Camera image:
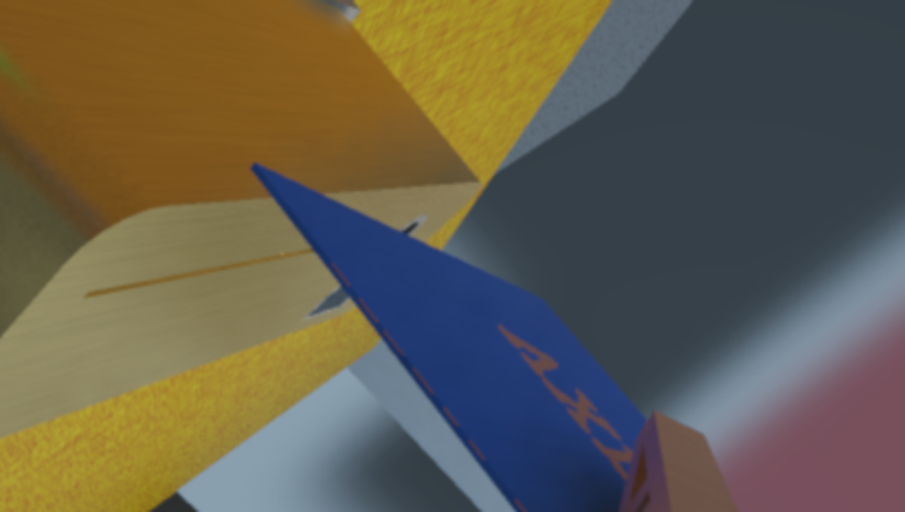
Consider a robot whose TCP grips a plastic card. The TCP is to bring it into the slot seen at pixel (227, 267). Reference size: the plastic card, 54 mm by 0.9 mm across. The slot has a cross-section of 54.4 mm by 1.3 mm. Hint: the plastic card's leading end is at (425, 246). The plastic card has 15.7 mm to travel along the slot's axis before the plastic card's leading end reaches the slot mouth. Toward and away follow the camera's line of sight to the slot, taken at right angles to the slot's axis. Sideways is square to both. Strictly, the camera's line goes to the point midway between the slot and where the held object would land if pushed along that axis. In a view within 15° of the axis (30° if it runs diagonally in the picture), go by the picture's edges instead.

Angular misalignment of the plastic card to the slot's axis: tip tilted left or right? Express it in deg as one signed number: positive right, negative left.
+4

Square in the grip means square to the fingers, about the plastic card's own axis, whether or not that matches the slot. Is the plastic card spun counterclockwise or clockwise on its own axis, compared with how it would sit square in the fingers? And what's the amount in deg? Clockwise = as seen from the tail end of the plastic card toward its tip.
Clockwise, 22°

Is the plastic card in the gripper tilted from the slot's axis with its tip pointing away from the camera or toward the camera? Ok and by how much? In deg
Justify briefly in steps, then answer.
If it were straight, the plastic card would be seen about 81° from end-on
It's seen about 48° from end-on
Its tail end leans 81 - 48 = 33° toward the camera, so its tip points away from the camera
Answer: Away, 33°

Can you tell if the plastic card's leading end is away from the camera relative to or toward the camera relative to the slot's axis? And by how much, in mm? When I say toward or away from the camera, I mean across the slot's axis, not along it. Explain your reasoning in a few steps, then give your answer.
Tip at (425, 246), slot at (227, 267)
Gap along the axis ≈ 15.7 mm
Pushed straight in, it lands at (341, 148)
Its miss has a component of 24.1 px toward the camera
Scale that way ≈ 2.26 px/mm
Offset = 24.1 / 2.26 = 10.7 mm
Answer: Toward, 10.7 mm

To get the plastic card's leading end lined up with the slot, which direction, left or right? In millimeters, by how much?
Left, 22.6 mm

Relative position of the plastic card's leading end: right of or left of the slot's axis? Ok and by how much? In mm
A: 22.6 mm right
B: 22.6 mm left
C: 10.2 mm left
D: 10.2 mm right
A

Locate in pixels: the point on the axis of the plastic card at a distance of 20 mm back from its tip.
(505, 342)

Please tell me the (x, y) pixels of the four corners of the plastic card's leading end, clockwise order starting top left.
(264, 166), (535, 294), (532, 298), (260, 172)

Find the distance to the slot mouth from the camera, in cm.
14.4 cm
